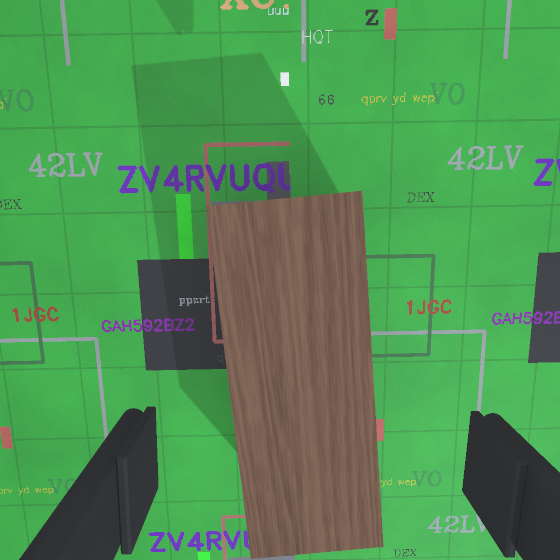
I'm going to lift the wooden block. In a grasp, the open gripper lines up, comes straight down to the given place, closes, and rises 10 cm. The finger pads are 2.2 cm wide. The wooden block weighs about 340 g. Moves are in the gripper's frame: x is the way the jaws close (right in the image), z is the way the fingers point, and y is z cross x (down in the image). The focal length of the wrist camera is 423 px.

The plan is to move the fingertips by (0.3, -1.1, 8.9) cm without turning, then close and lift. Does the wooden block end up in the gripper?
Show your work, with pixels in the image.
Open fingertips: (218, 311) and (386, 313)
Their height above the table: 4.3 cm
Way in: clear.
The fingers overlap it by 1.7 cm from their tips.
Width at the pads: 6.1 cm
Once gripped, the pads press on it about 5° from head-on.
Weight: about 340 g
Center of mass: (298, 363), 2.9 cm horizontally from the middle of where it's gripped
The pads can hold that.
Answer: Yes

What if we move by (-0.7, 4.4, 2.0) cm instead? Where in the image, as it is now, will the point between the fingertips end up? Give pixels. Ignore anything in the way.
(279, 542)

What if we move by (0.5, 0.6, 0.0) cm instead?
(333, 470)

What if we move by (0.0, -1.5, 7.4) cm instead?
(298, 310)
